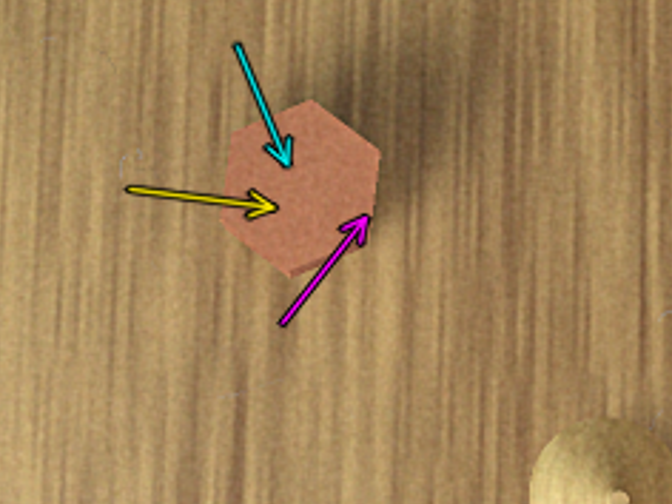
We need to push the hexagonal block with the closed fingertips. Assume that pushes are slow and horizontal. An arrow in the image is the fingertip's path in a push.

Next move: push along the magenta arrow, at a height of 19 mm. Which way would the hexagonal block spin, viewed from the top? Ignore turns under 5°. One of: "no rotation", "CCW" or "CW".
CCW
